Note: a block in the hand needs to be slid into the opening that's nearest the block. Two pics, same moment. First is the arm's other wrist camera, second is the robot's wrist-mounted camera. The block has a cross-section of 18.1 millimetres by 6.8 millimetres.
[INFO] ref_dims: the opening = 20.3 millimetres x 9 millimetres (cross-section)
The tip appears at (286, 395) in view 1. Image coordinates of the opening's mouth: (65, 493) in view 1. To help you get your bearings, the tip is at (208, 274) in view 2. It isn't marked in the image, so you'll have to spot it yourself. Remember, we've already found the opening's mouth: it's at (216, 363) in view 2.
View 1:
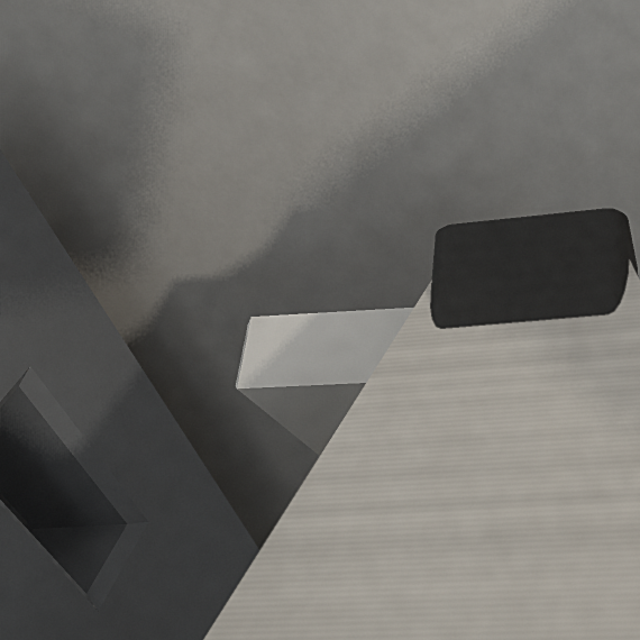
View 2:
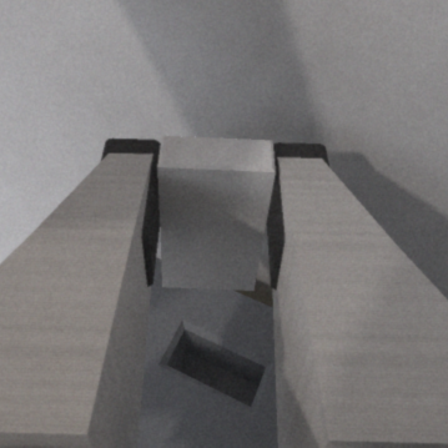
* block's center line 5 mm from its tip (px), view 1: (337, 393)
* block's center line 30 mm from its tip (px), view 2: (215, 179)
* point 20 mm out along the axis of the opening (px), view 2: (218, 318)
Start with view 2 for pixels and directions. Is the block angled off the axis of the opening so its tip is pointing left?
yes
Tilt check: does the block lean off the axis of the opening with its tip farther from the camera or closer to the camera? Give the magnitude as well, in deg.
farther, 1.0 degrees
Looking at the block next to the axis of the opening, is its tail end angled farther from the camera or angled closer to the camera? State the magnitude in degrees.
closer, 1.0 degrees
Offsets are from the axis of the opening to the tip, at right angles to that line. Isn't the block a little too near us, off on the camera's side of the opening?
No
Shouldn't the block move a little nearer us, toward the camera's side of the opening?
Yes
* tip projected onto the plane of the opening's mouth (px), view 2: (207, 328)
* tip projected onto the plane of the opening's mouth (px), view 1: (69, 411)
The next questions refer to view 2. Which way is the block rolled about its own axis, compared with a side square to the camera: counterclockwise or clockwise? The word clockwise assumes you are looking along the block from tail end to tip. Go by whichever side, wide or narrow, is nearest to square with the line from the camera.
counterclockwise
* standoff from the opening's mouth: 23.0 mm
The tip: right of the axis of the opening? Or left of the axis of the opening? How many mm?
left, 2.2 mm
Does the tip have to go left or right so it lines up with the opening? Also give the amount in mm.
right, 2.2 mm
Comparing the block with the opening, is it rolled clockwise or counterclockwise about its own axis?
counterclockwise
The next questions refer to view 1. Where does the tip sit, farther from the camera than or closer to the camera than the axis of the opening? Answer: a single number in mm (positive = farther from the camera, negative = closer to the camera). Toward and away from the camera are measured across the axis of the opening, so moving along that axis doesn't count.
1.0
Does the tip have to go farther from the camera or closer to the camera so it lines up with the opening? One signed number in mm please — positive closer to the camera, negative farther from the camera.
1.0
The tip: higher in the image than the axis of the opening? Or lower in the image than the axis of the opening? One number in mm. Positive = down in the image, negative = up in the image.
-8.0
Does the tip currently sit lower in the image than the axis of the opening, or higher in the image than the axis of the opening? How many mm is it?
higher, 8.0 mm
